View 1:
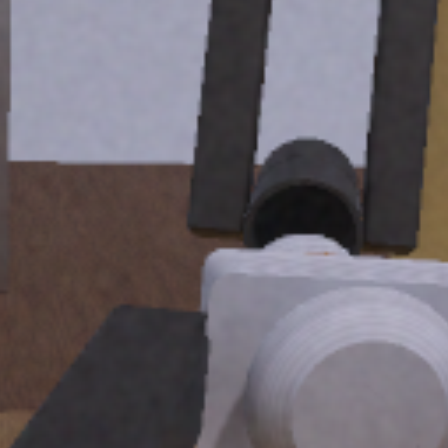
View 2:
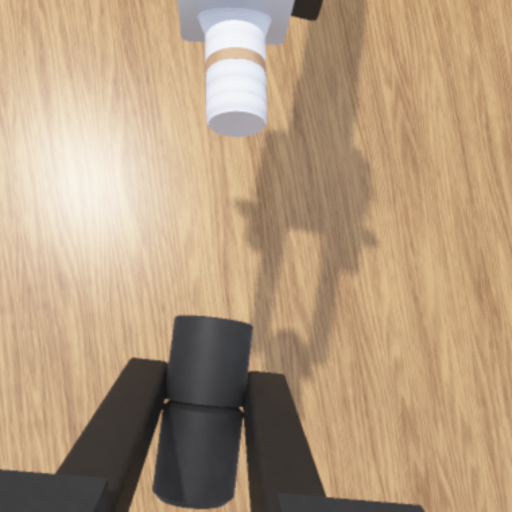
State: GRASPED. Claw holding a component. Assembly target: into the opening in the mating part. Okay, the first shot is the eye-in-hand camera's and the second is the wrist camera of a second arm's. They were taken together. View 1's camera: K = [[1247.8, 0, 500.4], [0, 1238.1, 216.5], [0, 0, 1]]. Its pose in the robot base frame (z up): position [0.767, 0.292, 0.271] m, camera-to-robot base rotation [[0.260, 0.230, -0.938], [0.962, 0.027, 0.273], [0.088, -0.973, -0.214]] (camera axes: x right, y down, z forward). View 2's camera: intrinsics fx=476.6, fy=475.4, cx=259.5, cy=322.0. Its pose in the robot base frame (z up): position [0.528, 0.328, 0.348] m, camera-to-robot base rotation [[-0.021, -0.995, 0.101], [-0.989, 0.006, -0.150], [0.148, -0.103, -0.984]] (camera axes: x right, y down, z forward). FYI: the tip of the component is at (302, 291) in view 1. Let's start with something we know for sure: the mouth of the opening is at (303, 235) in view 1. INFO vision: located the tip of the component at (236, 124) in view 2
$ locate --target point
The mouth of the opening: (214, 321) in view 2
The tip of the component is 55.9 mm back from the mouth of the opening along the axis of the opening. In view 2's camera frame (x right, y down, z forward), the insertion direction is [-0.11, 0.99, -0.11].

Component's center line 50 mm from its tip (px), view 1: (361, 400)
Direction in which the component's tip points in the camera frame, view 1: [-0.27, -0.17, 0.95]
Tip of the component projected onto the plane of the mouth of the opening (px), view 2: (213, 319)
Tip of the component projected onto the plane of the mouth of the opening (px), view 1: (308, 209)

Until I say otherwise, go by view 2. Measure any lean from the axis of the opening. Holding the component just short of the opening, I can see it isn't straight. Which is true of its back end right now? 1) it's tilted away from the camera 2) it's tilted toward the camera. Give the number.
2

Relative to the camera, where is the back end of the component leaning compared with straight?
Toward the camera

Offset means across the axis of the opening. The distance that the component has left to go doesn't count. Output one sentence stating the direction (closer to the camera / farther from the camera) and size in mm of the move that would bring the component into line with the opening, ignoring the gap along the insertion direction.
Move it 5 mm farther from the camera.

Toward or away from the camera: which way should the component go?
Away from the camera

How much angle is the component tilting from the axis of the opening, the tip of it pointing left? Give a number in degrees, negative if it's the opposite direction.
-8

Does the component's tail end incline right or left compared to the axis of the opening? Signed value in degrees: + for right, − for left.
-8
